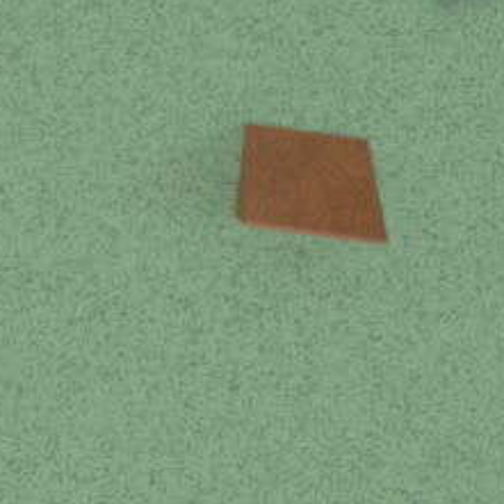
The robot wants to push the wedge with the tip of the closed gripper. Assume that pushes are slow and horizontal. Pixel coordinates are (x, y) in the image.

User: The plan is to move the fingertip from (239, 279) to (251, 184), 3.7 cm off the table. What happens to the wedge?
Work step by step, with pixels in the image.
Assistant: In the image, it goes mostly up.
The center of mass is at (305, 193). Projected to the push's height, it's at (316, 195).
The push's line passes left of the center of mass.
Pushing up, left of the center of mass, turns it clockwise.
Answer: It slides, and turns clockwise by about 40° (seen from above).
